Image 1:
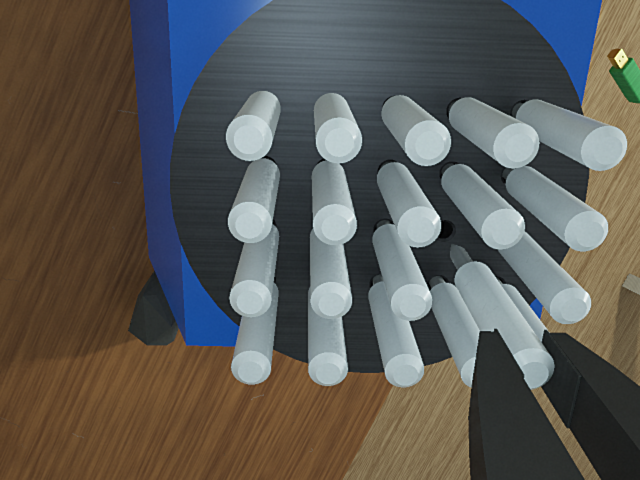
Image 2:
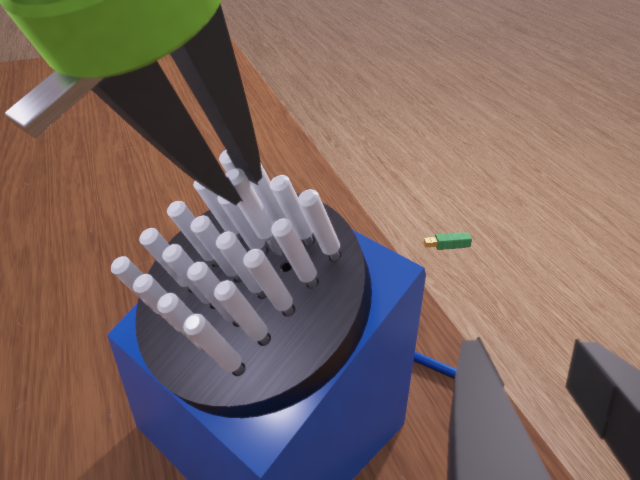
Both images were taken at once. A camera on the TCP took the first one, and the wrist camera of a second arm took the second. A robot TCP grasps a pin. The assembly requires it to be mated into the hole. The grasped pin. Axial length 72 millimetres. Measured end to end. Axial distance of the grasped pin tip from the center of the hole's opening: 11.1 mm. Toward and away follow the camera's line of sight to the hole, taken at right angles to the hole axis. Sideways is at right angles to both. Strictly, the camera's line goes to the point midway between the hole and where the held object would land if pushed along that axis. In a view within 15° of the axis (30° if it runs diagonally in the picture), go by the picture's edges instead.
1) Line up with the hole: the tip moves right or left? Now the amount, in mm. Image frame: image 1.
left, 0.1 mm
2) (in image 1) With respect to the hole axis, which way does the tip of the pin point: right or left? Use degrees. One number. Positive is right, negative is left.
0
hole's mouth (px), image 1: [444, 231]
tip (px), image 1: [452, 244]
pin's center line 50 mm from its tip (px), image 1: [500, 322]
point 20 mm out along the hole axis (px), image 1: [458, 253]
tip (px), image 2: [281, 256]
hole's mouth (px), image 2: [286, 266]
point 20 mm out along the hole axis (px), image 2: [274, 247]
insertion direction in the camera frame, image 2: [0.27, 0.56, 0.79]
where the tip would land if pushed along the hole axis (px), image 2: [287, 266]
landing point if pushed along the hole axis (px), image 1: [444, 232]
